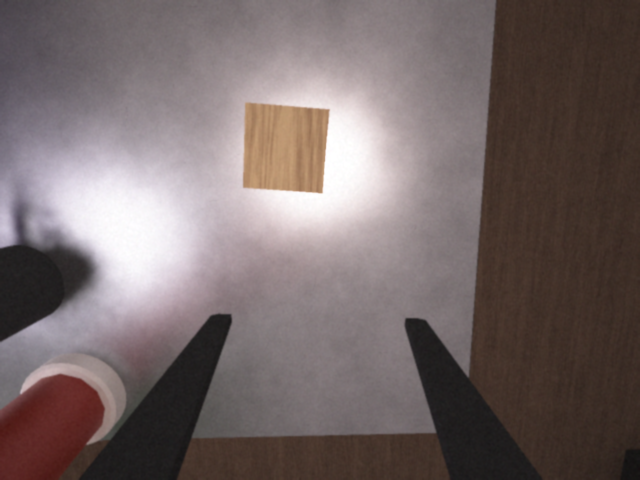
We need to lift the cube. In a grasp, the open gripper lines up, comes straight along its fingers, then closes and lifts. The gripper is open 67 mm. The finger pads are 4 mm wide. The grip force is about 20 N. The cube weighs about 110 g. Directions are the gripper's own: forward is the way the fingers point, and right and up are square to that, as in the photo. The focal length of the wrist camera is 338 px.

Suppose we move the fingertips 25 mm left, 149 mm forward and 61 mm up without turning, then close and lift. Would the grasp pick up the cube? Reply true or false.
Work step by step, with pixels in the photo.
Open fingertips: (239, 105) and (335, 107)
Their height above the table: 45 mm
Way in: clear.
The fingers overlap it by 12 mm from their tips.
Width at the pads: 55 mm
Once gripped, the pads press on it head-on.
Weight: about 110 g
Center of mass: (289, 151)
The pads can hold that.
Answer: true
